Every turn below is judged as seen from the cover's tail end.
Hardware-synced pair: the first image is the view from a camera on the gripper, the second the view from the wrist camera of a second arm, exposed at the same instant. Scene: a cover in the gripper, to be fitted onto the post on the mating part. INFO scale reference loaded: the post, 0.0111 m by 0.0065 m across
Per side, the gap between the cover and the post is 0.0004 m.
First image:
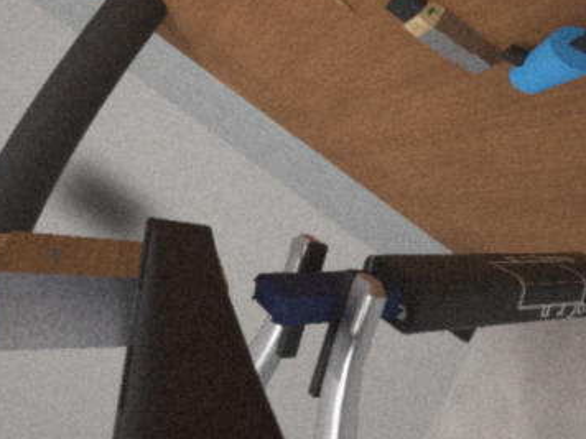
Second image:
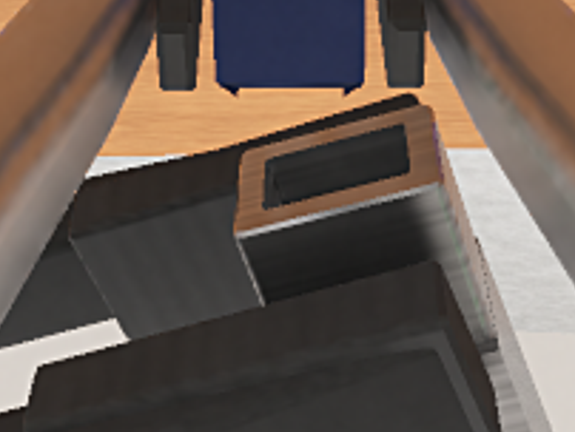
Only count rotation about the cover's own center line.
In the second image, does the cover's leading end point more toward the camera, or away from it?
toward

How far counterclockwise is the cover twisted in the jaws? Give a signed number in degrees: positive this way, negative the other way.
-1
